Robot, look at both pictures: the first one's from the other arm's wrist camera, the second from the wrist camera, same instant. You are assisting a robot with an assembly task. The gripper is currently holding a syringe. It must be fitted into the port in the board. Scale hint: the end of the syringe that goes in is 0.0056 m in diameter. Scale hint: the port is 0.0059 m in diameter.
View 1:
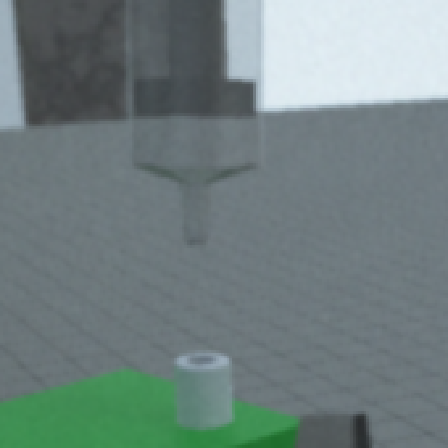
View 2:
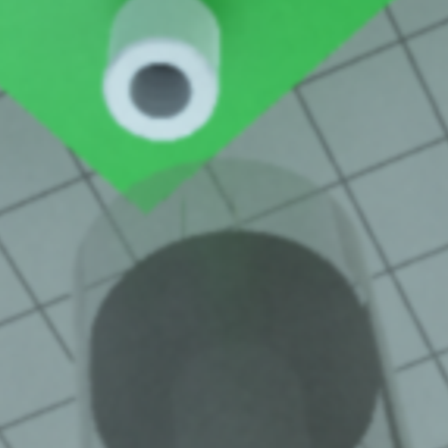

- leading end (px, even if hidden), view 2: (207, 199)
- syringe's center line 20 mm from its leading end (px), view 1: (195, 129)
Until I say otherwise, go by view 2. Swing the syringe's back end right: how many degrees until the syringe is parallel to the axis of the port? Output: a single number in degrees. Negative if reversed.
-6
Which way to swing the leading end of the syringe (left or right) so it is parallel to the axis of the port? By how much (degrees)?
right, 6 degrees
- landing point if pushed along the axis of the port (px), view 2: (213, 90)
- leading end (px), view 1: (196, 242)
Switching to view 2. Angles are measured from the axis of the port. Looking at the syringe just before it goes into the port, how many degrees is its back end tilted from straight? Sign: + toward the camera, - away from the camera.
-2°
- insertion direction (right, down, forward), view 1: [0.03, 0.93, 0.35]
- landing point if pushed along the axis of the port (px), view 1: (202, 353)
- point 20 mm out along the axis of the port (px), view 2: (150, 194)
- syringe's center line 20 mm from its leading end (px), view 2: (226, 332)
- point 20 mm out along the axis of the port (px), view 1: (195, 252)
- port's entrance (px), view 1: (201, 360)
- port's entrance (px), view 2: (160, 91)
